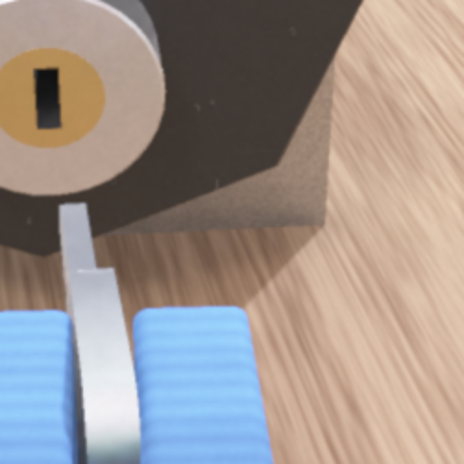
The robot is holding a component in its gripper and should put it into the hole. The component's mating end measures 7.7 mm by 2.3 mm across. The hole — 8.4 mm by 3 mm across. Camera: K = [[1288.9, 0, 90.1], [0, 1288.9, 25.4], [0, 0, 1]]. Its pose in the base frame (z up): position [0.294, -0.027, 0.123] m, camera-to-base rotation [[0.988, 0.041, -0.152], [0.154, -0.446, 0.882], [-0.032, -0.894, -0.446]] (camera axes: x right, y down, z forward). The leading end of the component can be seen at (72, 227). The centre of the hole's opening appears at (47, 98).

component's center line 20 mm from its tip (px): (87, 334)
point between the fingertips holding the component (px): (105, 422)
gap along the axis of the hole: 29 mm
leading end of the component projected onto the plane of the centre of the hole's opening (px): (66, 81)

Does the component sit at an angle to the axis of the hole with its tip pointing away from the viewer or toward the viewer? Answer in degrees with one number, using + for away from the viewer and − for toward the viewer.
9.2

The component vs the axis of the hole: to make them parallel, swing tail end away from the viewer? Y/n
yes

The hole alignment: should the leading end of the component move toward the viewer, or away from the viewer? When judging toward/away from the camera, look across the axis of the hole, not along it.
away

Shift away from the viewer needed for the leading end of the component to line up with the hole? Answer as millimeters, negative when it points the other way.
2

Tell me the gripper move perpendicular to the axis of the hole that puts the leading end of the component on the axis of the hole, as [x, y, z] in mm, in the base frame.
[-2.3, -0.4, -2.3]

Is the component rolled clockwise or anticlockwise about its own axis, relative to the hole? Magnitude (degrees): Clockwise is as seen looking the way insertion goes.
0.6° clockwise

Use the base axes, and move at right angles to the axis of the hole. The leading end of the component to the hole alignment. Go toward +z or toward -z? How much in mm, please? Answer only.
2 mm -z

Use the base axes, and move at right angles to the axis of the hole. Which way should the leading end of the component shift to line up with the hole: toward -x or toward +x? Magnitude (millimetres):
2 mm -x
